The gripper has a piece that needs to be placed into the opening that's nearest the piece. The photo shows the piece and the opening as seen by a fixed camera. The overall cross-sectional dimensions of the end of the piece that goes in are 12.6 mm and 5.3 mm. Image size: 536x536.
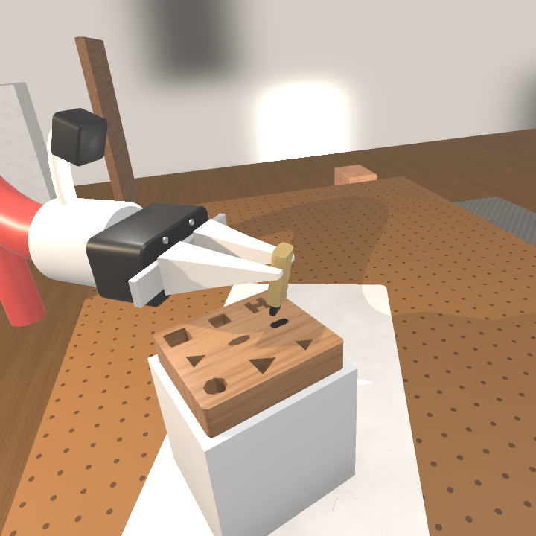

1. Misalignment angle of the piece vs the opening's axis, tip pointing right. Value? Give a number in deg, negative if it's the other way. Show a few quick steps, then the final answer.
Tip at [274, 310]
50 mm back along its center line: [281, 259]
If it were straight, that would be at [269, 249]
The difference has a component of 11.2 px right
At about 1.49 px/mm, that's 11.2 / 1.49 = 7.5 mm
Its top leans asin(7.5 / 50) = 9° that way, so its tip points left
So: -9

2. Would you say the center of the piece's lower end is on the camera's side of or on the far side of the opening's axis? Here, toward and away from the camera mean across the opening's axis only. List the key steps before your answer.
Tip at [274, 310], opening at [279, 323]
Gap along the axis ≈ 8.7 mm
Pushed straight in, it lands at [275, 320]
Its miss has a component of 2.9 px away from the camera
Scale that way ≈ 0.77 px/mm
Offset = 2.9 / 0.77 = 3.8 mm
So: Far side

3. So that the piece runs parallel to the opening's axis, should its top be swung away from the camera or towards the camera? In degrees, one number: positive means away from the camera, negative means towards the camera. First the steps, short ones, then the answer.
If it were straight, the piece would be seen about 57° from end-on
It's seen about 43° from end-on
Its top leans 57 - 43 = 14° towards the camera, so its tip points away from the camera
So: 14

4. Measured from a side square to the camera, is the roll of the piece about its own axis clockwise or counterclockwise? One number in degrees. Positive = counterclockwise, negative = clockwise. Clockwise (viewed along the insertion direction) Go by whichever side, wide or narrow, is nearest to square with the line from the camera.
-21

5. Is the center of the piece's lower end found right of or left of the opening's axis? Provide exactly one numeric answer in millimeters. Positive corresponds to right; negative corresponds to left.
-2.6

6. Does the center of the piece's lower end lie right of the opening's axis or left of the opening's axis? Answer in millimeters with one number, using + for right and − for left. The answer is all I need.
-2.6

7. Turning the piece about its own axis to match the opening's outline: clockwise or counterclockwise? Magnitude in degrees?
Clockwise, 31°

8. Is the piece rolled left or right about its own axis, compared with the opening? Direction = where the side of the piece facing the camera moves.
Right
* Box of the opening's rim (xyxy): [270, 318, 288, 327]
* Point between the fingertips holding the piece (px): [287, 266]
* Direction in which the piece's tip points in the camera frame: [-0.08, 0.75, 0.66]
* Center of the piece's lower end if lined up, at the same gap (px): [278, 313]
